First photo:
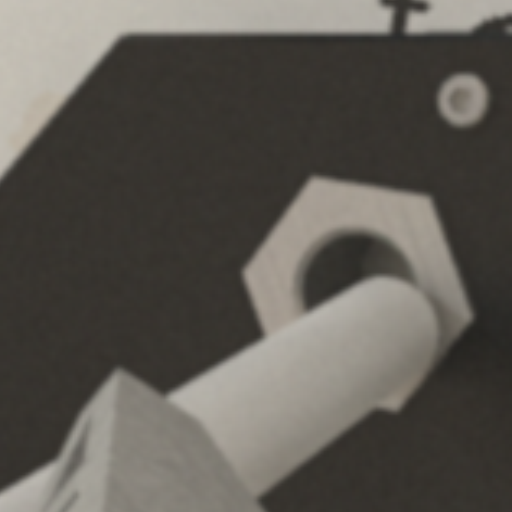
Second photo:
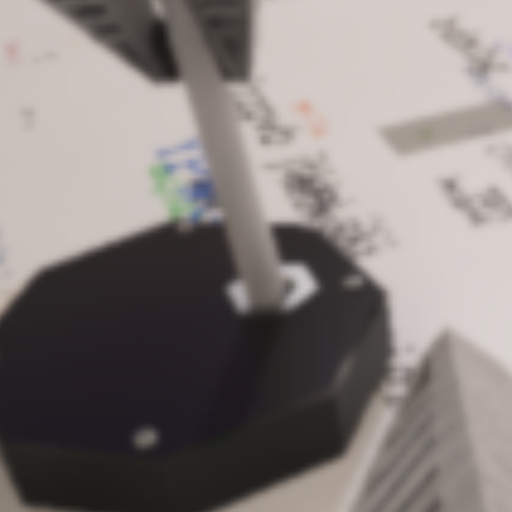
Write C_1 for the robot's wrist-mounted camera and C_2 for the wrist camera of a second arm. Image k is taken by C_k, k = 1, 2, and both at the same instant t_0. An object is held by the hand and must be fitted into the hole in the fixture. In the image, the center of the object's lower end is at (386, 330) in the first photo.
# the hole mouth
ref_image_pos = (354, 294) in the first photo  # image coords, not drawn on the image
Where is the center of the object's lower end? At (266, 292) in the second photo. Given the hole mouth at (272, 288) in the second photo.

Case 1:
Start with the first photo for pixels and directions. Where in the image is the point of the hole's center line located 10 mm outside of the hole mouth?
(313, 306)
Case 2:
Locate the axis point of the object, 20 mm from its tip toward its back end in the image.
(307, 383)
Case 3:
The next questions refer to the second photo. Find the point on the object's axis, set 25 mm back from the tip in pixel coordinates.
(241, 207)
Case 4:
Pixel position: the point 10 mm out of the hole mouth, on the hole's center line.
(265, 253)
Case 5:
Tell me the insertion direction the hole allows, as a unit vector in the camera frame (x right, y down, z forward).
[0.07, 0.74, 0.66]
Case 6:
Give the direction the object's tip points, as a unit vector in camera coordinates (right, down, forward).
[0.14, 0.69, 0.71]
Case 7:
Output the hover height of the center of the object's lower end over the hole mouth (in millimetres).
2
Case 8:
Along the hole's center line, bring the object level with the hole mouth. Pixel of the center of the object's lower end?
(267, 298)
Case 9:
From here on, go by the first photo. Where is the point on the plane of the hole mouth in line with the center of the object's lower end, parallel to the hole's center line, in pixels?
(392, 328)
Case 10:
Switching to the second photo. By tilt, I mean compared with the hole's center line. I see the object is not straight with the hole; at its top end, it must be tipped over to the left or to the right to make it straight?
It must be tipped to the right.
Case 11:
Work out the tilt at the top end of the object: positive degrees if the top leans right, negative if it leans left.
-5°
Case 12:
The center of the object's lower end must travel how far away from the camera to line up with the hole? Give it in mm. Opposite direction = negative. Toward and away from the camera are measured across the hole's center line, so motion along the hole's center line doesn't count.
+5
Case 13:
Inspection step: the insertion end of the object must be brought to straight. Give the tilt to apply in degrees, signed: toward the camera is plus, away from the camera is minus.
3°
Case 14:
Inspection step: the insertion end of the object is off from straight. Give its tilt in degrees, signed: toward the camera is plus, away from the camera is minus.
-3°
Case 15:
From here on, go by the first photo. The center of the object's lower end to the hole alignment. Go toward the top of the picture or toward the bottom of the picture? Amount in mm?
4 mm up
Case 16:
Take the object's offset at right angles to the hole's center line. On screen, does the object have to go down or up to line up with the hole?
Up
